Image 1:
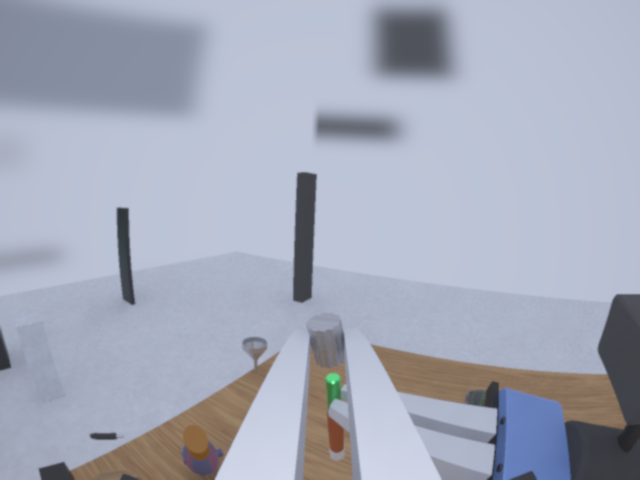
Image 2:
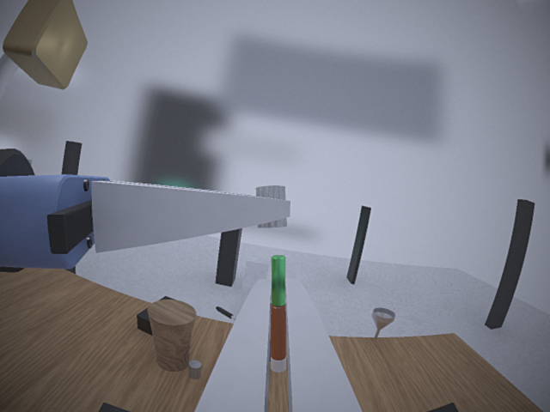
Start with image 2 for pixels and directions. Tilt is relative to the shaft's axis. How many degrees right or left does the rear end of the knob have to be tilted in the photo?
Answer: 3° right.
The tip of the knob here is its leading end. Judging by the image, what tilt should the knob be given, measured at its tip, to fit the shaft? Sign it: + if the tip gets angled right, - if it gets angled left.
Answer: -3°
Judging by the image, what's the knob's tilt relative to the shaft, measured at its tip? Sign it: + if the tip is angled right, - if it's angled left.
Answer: 3°
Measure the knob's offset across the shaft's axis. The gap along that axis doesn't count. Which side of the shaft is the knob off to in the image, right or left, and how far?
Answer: Left, 3 mm
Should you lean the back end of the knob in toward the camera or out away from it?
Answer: toward
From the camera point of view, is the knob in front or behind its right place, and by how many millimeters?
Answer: In front, 1 mm
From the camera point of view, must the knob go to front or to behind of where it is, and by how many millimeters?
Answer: To behind, 1 mm
